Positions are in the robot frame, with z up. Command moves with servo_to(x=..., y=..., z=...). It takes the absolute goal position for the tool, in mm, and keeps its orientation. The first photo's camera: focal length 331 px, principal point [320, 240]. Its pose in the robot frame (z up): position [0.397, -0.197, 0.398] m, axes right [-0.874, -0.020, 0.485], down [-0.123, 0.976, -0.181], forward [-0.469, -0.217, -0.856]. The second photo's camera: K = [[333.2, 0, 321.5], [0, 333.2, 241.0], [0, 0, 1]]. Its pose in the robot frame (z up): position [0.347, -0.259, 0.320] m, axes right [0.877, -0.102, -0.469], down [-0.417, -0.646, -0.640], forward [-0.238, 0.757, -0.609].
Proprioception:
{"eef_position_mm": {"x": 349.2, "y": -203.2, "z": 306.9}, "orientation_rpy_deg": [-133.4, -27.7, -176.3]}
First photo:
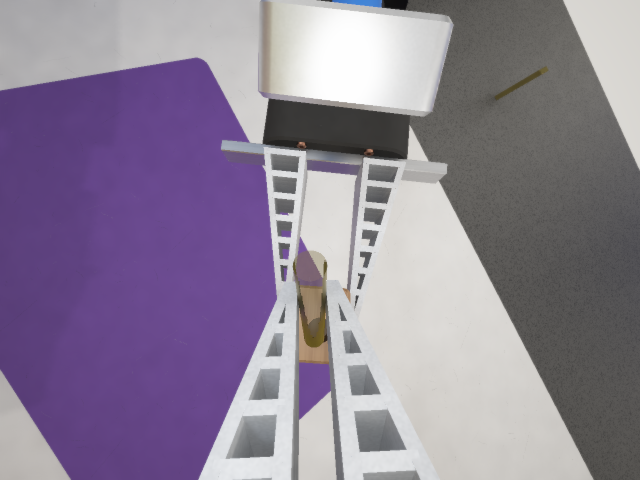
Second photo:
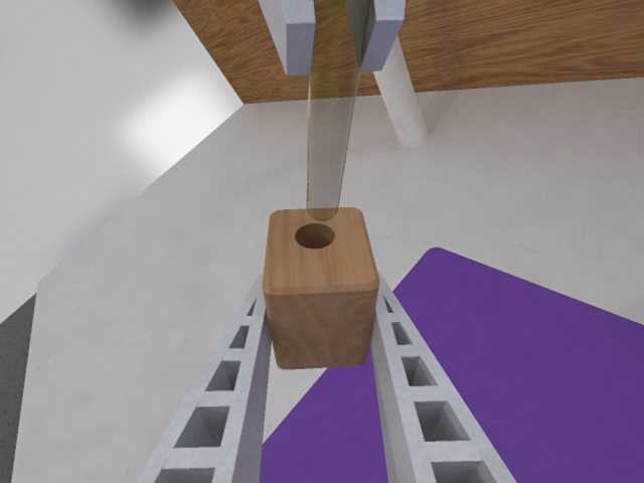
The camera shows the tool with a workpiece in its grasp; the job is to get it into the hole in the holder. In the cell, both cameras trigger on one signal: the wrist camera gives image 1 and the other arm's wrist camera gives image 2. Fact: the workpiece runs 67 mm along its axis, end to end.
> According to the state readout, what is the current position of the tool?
{"x": 349.2, "y": -203.2, "z": 306.9}
